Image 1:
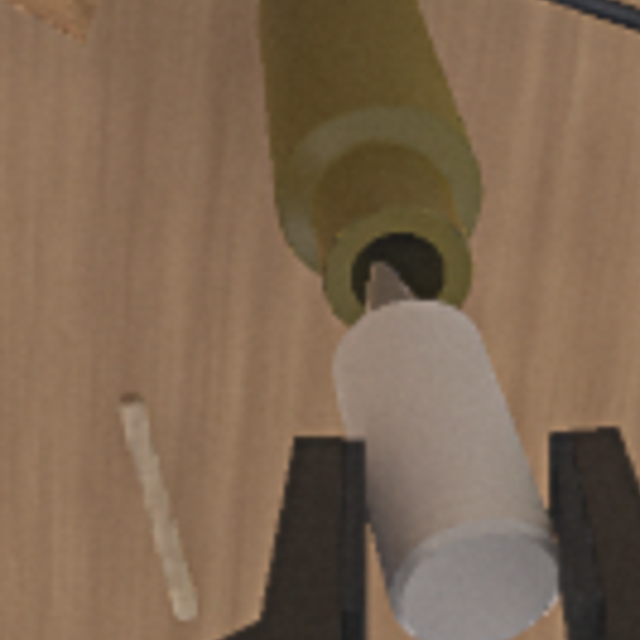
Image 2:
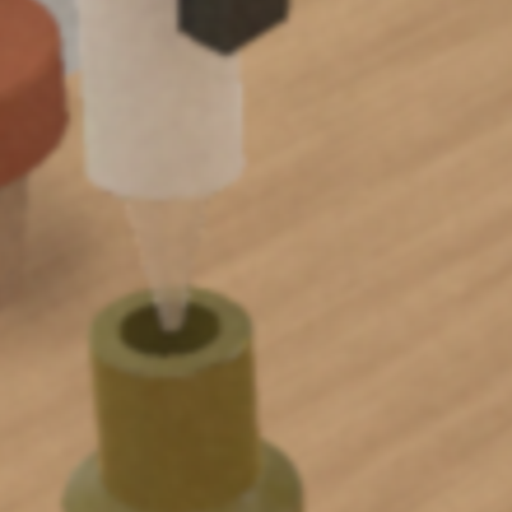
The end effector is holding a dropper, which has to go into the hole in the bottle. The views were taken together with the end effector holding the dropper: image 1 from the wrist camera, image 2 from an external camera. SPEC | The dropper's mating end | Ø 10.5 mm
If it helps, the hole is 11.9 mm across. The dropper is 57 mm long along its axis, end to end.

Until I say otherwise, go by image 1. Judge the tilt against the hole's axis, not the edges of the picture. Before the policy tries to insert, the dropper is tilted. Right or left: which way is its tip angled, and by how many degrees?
Left, 3 degrees
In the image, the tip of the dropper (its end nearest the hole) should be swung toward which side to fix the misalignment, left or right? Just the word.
right
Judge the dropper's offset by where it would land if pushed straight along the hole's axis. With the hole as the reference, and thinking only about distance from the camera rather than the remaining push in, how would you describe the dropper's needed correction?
Further from the camera
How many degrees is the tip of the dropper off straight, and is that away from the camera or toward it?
8°, toward the camera
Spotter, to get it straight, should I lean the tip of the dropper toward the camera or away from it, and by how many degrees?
Away from the camera, 8°
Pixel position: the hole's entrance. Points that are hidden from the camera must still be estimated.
[398, 275]
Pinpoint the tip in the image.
[379, 268]
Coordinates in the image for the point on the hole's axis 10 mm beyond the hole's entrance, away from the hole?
[407, 314]
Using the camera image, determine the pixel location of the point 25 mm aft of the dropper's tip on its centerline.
[418, 394]
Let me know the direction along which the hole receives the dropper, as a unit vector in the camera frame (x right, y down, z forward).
[-0.11, -0.28, 0.95]
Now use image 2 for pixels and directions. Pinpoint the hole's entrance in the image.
[169, 328]
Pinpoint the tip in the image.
[171, 326]
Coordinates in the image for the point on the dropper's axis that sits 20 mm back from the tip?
[164, 161]
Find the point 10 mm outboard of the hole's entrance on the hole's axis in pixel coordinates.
[164, 253]
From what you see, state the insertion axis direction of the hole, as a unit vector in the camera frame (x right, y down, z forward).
[0.00, 0.81, 0.59]
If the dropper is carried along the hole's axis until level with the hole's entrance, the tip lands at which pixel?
[173, 345]
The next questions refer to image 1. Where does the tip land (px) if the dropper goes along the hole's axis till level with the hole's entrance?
[377, 259]
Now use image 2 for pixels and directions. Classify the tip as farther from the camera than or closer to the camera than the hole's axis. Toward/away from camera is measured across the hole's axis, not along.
Closer
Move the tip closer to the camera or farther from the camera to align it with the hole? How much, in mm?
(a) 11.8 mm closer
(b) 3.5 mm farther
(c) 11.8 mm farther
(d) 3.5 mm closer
b
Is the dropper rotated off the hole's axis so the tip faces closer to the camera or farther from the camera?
Closer
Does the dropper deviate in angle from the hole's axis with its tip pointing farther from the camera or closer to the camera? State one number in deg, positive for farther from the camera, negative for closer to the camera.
-8
